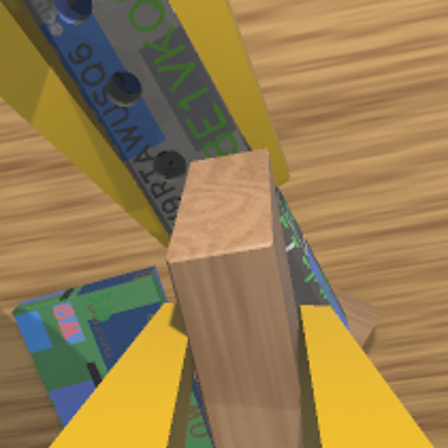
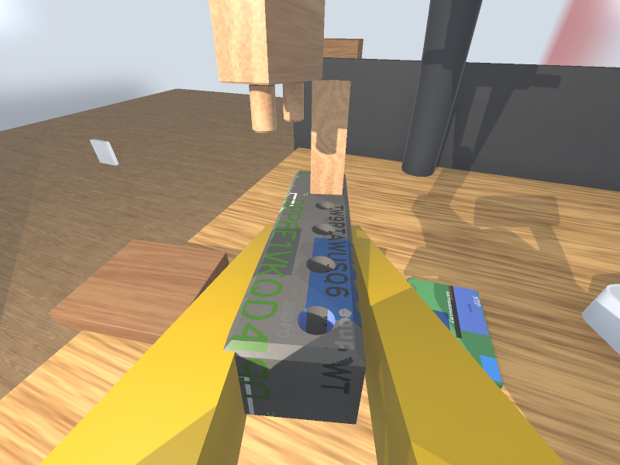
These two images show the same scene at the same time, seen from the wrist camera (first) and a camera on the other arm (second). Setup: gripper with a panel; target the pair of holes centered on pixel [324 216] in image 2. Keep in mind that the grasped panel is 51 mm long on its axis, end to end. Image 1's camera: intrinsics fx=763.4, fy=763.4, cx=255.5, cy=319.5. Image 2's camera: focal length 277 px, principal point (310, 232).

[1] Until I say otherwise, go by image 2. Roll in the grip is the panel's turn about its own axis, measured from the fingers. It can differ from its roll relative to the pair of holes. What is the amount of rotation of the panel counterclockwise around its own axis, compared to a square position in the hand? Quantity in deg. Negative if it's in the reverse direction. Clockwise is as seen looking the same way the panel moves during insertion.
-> 11.6
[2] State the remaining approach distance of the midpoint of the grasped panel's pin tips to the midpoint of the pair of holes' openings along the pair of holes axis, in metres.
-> 0.0283 m
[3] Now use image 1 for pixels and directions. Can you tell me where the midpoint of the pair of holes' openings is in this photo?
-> (190, 201)
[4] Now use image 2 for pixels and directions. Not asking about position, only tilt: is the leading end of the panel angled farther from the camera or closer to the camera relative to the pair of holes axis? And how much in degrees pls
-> 2.2° farther
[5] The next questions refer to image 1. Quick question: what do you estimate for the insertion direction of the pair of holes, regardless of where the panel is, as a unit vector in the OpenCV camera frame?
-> [-0.02, -0.50, 0.87]
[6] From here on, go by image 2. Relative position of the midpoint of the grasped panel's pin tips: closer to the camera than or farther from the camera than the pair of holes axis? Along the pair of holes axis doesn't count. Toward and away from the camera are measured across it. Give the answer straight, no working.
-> farther
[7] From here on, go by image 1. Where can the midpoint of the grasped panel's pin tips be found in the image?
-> (249, 226)
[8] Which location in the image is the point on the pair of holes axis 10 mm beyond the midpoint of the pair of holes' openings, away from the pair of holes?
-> (188, 219)
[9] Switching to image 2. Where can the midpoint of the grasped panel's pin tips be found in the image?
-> (280, 125)
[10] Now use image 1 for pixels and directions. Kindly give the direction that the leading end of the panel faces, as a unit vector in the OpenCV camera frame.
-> [0.00, -0.47, 0.88]
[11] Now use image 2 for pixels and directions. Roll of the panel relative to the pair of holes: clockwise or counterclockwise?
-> clockwise
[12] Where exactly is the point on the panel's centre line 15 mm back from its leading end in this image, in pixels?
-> (278, 64)
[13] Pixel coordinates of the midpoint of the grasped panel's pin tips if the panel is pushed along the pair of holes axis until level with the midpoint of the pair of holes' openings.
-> (283, 214)
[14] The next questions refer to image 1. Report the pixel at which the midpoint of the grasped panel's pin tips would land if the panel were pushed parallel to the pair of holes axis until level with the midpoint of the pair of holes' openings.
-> (247, 174)
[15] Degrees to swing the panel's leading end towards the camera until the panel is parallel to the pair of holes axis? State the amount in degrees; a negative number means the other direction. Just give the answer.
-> 1.7
